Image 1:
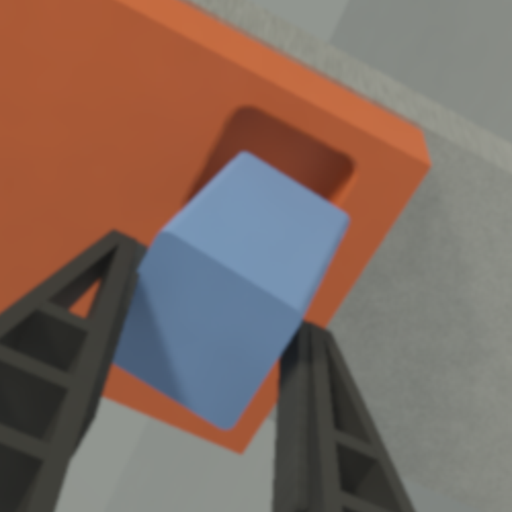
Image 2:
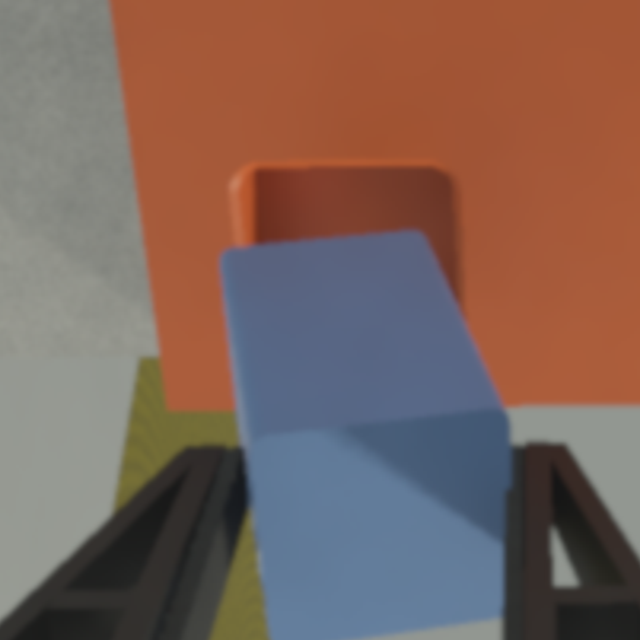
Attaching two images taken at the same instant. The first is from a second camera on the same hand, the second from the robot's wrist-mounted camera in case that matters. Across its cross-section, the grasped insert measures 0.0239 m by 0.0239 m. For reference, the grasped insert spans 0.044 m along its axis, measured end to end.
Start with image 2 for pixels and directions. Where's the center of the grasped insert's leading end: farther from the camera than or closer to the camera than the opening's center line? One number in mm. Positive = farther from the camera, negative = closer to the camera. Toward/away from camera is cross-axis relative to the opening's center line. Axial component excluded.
-0.1
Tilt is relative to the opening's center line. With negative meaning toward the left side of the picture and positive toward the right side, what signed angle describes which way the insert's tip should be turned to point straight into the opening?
+13°
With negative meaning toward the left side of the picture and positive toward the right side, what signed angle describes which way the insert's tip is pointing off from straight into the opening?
-13°
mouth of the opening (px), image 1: [269, 189]
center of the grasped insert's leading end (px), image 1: [266, 235]
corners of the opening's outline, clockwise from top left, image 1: [239, 103], [360, 165], [296, 269], [179, 213]
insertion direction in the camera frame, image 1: [-0.02, -0.48, 0.88]
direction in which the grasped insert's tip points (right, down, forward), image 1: [0.18, -0.36, 0.92]
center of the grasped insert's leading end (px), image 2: [331, 332]
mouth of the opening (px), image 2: [351, 269]
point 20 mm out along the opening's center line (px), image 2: [333, 335]
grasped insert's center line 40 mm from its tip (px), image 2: [381, 510]
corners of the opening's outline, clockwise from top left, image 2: [234, 169], [452, 167], [460, 362], [256, 364]
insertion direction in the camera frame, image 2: [-0.01, -0.48, 0.88]
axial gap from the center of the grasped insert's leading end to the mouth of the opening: 19.7 mm
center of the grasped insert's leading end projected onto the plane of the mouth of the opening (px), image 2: [348, 267]
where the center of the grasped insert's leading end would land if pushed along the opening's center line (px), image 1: [270, 191]
